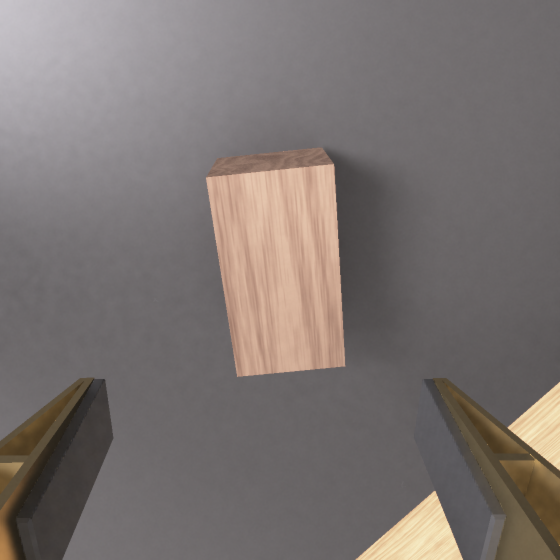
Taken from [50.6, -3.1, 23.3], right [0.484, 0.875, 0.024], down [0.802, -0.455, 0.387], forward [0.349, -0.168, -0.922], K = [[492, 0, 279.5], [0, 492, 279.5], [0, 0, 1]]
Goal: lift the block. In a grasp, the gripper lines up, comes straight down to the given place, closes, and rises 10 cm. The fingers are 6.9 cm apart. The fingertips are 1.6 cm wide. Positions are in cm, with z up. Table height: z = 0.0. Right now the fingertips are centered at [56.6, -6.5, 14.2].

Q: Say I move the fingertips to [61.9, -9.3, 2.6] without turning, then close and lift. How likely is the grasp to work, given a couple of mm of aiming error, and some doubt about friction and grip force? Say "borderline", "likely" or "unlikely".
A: borderline
